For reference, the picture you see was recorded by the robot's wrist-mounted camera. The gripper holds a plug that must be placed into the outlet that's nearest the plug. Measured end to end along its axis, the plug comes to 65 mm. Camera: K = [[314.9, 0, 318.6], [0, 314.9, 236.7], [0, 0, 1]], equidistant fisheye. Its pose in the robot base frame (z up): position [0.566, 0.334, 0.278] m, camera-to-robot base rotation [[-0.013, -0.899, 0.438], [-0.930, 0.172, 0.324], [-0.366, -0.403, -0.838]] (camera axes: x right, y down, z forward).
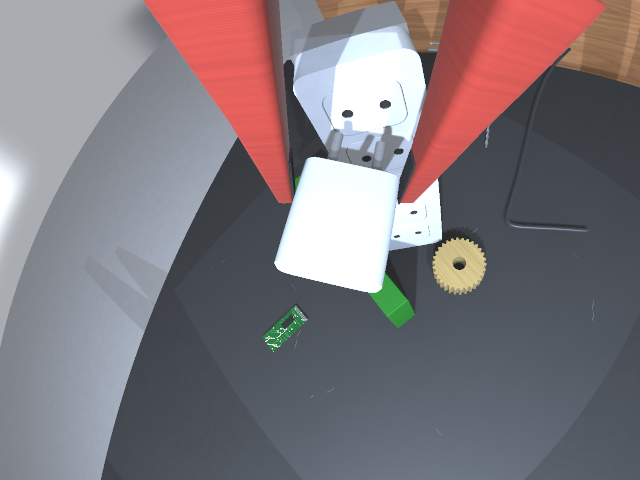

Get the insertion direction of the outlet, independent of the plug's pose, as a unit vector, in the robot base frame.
[1.00, 0.00, 0.00]

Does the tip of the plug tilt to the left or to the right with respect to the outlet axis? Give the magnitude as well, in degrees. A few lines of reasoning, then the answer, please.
Tip at [359, 138]
50 mm back along its center line: [336, 242]
If it were straight, that would be at [371, 240]
The difference has a component of 35.7 px to the left
At about 2.72 px/mm, that's 35.7 / 2.72 = 13.1 mm
Its tail end leans asin(13.1 / 50) = 15° that way, so its tip points to the right
Answer: Right, 15°

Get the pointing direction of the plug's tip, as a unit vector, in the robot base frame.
[0.96, -0.27, 0.00]

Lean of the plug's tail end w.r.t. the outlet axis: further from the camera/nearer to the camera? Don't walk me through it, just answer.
Further

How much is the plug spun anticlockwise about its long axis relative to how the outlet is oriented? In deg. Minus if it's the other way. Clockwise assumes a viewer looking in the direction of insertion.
-22

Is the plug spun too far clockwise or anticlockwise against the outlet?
clockwise

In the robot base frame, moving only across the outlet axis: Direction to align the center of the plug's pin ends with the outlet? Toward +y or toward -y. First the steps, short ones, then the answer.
Move to the right ≈ 4.9 mm, along [0.00, -0.99, -0.16]
Move further from the camera ≈ 0.2 mm, along [0.00, 0.16, -0.99]
y: 4.9 × -0.99 + 0.2 × 0.16 = -4.8 mm
Answer: -y
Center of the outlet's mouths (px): [366, 109]
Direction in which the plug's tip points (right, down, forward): [0.24, -0.91, 0.34]
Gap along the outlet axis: 19.5 mm
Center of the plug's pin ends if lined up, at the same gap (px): [371, 137]
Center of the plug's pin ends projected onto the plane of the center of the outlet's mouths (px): [356, 110]
